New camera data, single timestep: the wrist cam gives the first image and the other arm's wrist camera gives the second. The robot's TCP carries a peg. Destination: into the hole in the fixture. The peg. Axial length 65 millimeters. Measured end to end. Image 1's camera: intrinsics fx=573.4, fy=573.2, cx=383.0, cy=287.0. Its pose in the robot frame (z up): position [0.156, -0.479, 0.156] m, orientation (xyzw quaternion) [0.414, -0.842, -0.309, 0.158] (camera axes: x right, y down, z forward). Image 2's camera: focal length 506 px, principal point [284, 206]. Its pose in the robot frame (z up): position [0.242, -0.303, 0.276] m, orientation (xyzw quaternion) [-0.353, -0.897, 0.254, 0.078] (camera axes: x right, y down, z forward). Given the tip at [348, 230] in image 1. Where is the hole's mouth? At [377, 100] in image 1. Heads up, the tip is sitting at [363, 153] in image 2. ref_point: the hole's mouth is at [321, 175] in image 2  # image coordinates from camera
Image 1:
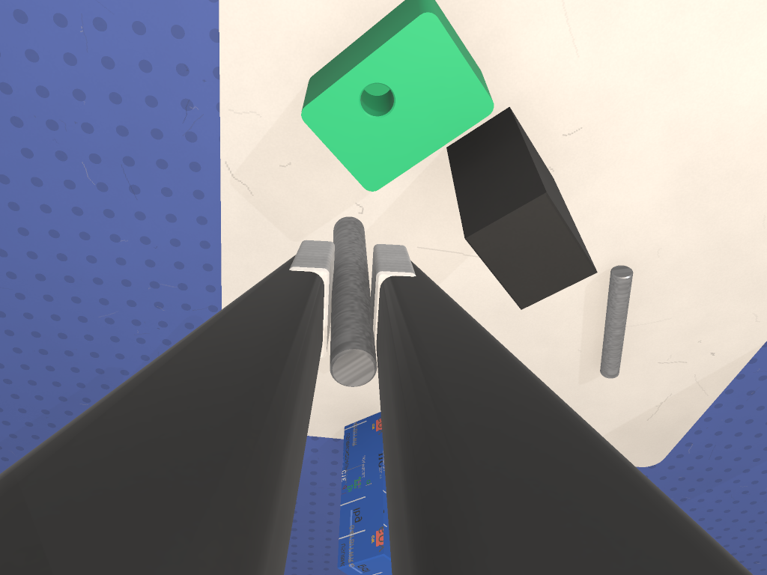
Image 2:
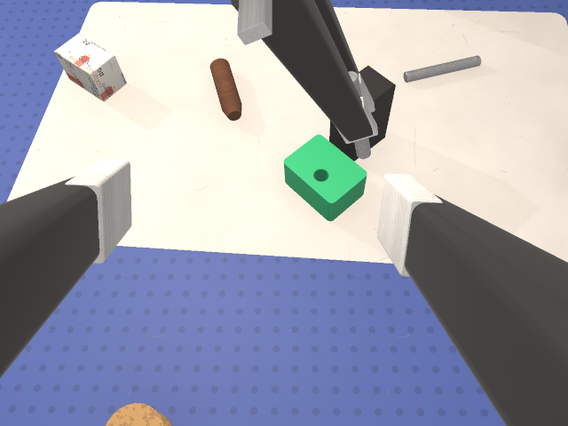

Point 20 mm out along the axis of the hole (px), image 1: [377, 130]
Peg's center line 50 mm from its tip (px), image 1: [352, 326]
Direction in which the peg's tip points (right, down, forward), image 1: [-0.07, -0.49, 0.87]
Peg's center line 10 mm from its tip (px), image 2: [362, 143]
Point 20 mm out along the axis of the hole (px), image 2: [321, 157]
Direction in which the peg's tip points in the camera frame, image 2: [0.24, 0.53, 0.81]
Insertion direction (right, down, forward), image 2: [0.04, 0.51, 0.86]
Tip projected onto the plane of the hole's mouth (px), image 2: [359, 181]
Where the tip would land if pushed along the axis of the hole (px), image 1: [352, 175]

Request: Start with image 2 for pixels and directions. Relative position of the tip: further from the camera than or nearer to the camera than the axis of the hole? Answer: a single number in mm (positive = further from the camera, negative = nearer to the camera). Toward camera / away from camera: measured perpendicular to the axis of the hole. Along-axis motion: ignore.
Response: -2.6

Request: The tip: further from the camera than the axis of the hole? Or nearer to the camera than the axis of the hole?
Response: Nearer

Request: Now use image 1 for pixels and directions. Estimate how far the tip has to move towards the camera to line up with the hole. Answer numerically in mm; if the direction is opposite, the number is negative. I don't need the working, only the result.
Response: +25.2

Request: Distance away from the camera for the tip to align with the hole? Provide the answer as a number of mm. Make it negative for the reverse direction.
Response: -25.2
